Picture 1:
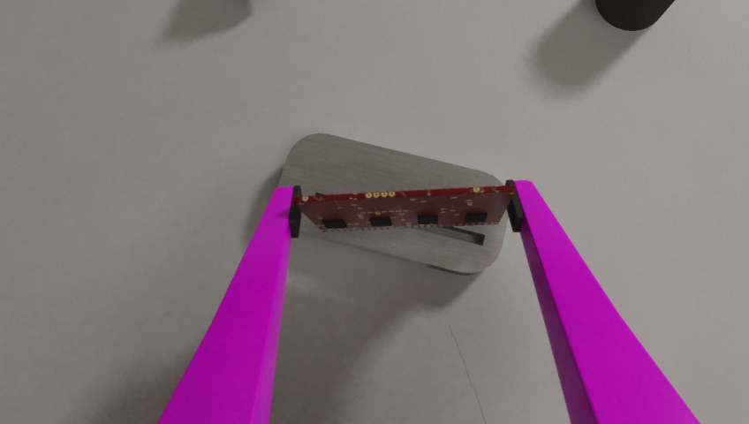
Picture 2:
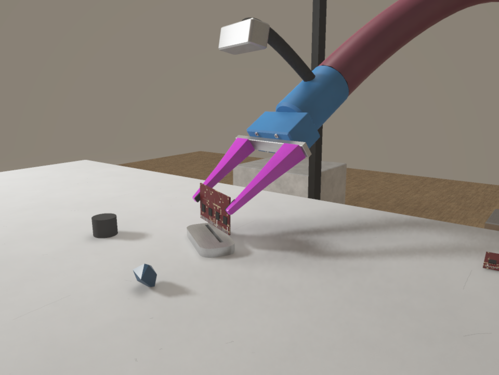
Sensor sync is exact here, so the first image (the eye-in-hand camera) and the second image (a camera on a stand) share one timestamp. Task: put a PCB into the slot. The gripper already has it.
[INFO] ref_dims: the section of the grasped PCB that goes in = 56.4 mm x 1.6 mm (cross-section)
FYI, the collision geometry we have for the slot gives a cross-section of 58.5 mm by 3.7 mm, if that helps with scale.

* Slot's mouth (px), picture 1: (398, 218)
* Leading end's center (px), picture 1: (409, 226)
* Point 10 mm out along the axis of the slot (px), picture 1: (398, 212)
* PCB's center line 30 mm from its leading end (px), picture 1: (403, 203)
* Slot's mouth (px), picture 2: (213, 232)
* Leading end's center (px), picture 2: (214, 226)
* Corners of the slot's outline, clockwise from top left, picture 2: (204, 224), (208, 224), (223, 242), (219, 242)
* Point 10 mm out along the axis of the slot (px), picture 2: (213, 223)
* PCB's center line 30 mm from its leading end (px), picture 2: (214, 198)
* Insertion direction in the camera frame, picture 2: [0.01, 0.97, 0.23]
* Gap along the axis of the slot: 5.8 mm
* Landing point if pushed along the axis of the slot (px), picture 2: (214, 231)
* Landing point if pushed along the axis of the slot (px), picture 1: (408, 229)
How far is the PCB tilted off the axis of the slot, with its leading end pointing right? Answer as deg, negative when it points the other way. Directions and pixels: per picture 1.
5
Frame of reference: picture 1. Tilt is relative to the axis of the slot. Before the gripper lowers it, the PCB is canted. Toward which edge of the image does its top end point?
Left
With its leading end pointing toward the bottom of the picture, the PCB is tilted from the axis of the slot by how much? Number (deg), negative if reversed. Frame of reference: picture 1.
1
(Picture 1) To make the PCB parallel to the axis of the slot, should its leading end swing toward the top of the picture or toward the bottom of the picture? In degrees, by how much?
Up, 1 degree
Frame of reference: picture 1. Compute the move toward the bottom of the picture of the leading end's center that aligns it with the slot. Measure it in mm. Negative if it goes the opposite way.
-3.6
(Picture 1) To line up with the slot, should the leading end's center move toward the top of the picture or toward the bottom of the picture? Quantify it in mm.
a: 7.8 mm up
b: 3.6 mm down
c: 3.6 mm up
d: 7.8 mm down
c
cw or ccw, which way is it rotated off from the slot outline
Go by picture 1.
ccw
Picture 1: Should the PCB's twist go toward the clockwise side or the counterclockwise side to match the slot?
clockwise
